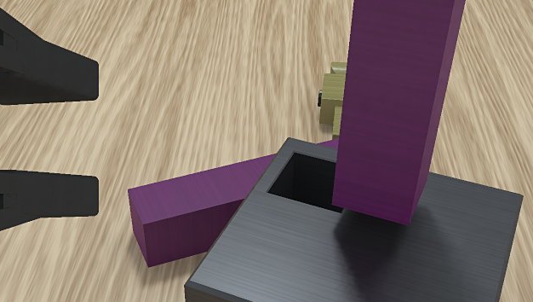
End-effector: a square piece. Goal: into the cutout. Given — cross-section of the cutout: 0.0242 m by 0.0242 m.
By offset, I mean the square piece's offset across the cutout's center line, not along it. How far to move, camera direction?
11.7 mm away from the camera.
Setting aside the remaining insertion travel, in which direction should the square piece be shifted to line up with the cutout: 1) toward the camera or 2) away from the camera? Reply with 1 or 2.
2
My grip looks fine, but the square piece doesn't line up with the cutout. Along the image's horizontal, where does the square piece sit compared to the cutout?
To the right of it.
